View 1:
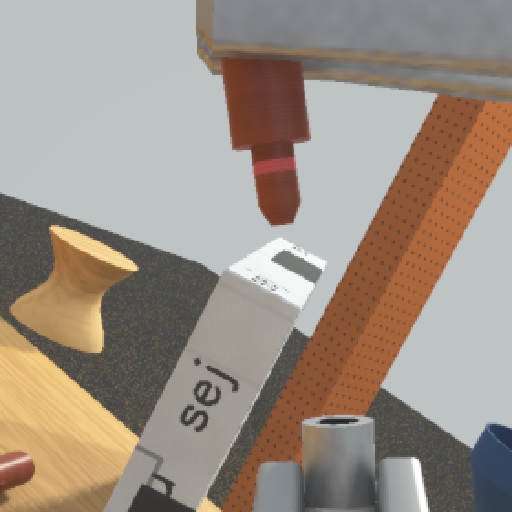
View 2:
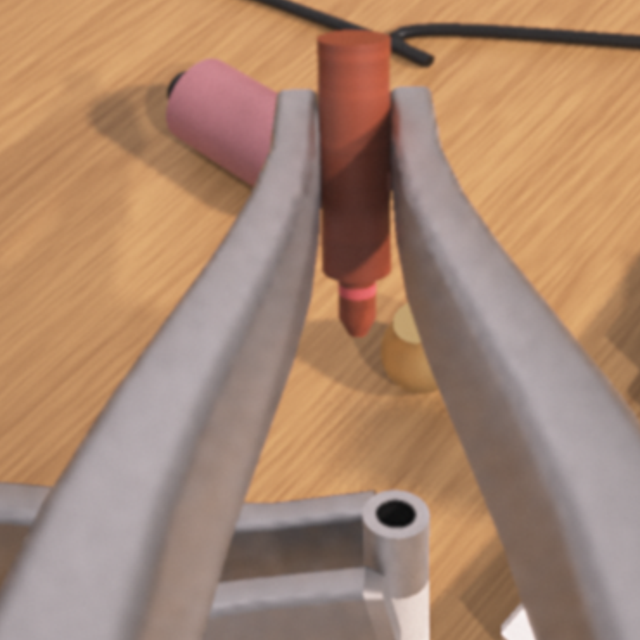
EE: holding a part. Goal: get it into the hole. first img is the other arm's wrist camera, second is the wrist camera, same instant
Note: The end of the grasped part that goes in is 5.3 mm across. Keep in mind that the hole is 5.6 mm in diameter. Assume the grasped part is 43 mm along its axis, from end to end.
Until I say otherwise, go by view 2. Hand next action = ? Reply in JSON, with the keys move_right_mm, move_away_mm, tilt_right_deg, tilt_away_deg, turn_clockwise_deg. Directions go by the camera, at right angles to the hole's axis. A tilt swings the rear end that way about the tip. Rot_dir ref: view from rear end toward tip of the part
{"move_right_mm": 5.1, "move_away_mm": -6.5, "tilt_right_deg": 0, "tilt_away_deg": -5, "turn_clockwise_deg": 0}
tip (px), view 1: (282, 224)
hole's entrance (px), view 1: (337, 421)
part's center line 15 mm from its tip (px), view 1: (265, 100)
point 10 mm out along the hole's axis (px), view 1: (335, 345)
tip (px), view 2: (357, 332)
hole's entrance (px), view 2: (395, 513)
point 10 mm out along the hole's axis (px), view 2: (395, 455)
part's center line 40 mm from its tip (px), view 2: (353, 56)
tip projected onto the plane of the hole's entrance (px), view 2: (360, 481)
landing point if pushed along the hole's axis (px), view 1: (289, 429)
